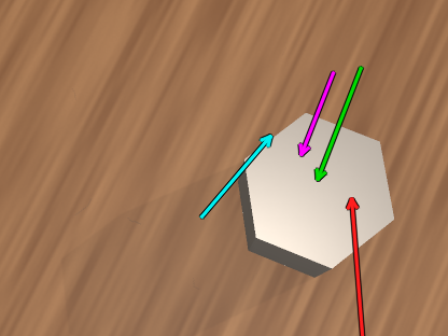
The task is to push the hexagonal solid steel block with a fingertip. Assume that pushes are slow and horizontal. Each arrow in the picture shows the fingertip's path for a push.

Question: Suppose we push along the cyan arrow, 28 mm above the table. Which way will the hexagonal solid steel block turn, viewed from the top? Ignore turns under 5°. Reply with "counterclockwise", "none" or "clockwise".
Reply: clockwise
